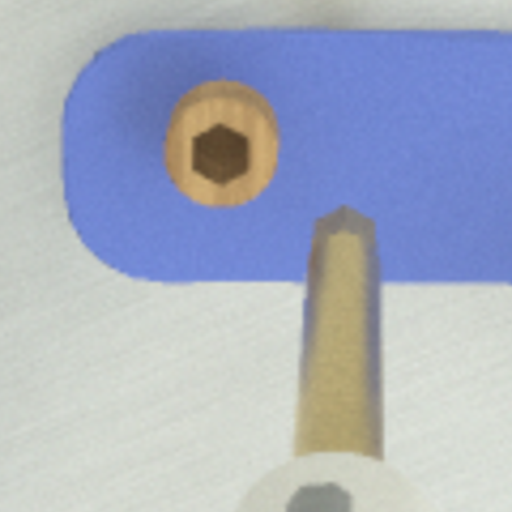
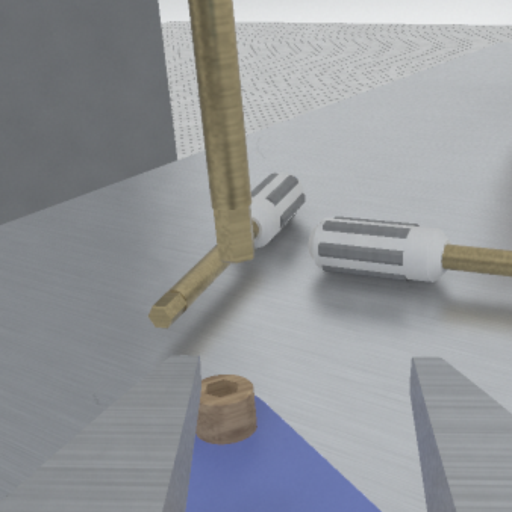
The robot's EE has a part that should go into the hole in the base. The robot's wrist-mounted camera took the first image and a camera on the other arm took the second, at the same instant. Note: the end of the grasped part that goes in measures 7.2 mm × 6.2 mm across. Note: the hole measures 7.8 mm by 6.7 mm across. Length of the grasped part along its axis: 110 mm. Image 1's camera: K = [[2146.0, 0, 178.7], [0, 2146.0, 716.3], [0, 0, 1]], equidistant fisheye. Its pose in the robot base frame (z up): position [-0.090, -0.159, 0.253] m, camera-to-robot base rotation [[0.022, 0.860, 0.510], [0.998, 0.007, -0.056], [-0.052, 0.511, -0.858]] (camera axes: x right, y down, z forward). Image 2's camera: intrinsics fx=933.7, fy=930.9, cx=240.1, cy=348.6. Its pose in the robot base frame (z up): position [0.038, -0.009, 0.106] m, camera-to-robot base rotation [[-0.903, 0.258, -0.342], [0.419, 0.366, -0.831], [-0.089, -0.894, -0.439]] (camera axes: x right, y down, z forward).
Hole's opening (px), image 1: [220, 154]
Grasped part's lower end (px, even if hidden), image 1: [344, 237]
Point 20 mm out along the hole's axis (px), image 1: [214, 205]
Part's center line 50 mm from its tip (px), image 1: [339, 428]
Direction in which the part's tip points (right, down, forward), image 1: [0.08, -0.51, 0.86]
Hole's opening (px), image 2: [221, 388]
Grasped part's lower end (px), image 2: [237, 257]
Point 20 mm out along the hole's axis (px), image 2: [211, 300]
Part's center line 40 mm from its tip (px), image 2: [213, 26]
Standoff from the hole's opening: 33.0 mm
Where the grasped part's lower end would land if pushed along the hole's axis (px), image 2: [252, 415]
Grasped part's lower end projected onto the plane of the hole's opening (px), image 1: [339, 149]

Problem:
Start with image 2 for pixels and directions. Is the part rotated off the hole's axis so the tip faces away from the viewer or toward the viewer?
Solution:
Toward

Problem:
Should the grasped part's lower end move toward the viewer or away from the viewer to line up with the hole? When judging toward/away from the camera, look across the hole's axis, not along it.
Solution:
Away

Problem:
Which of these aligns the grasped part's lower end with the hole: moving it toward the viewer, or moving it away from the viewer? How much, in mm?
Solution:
Away, 12.4 mm

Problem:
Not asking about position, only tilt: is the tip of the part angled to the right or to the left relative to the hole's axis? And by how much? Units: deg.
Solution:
0°
